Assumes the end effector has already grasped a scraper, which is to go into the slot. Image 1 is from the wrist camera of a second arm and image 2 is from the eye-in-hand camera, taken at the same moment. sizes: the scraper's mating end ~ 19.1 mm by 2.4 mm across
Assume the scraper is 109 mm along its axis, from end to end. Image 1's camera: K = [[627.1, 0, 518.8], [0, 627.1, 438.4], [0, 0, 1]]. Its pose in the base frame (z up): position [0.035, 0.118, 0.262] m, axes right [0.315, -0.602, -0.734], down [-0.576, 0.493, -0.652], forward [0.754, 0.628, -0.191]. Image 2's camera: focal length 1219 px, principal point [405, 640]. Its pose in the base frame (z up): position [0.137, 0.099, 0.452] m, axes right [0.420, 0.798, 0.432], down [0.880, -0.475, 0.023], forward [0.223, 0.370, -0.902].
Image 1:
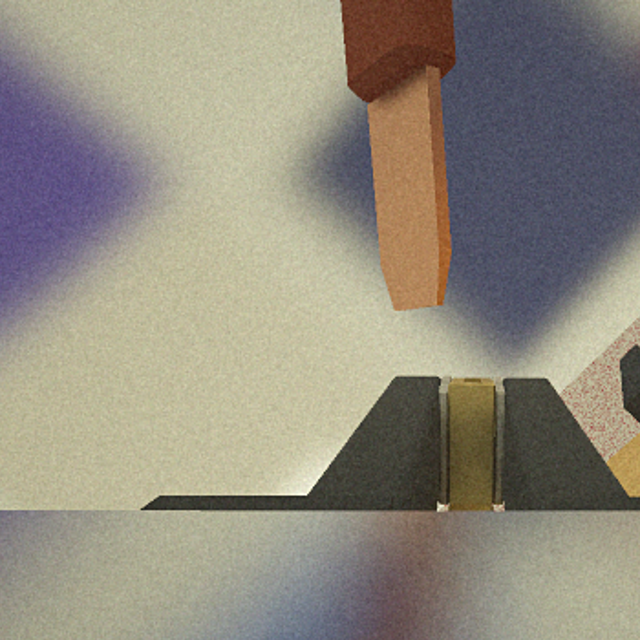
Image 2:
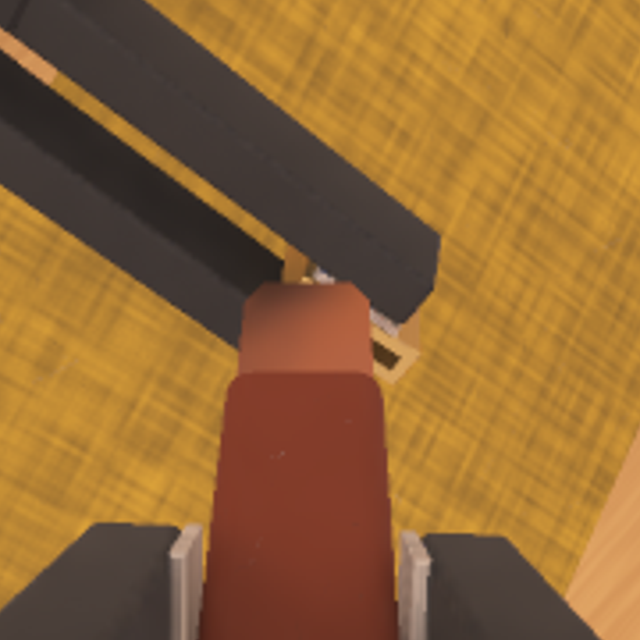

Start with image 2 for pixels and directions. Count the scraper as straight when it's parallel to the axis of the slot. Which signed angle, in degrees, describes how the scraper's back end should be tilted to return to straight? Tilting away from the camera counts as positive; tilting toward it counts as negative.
+4°

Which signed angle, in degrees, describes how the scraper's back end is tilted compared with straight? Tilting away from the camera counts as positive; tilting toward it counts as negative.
-4°

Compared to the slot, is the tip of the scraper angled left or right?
Left.

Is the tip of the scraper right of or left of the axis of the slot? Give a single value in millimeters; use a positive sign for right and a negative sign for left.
-8

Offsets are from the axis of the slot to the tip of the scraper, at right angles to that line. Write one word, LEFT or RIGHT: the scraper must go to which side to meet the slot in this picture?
RIGHT

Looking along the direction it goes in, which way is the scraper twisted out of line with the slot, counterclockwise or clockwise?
It's twisted 36° counterclockwise out of line.

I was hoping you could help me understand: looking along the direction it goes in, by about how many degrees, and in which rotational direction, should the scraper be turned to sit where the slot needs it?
36° clockwise

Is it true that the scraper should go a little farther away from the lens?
Yes

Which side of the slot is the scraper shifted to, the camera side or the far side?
The camera side, 16 mm.
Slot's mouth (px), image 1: [472, 380]
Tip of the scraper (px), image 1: [417, 308]
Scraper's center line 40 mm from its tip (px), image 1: [398, 58]
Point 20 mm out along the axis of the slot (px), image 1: [473, 277]
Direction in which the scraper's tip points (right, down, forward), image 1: [0.05, 0.99, 0.15]
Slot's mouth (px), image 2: [350, 334]
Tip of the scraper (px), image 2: [307, 286]
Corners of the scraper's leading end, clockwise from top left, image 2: [263, 282], [351, 282], [351, 289], [264, 289]
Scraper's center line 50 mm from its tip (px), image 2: [303, 459]
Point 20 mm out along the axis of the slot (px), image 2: [348, 399]
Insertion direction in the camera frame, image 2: [-0.01, -0.71, 0.70]
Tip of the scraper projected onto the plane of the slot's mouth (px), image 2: [311, 246]
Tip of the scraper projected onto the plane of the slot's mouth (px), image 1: [417, 383]

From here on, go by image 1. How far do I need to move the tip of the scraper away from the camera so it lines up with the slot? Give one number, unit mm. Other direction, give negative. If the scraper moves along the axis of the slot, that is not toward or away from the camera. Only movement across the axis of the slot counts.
+15
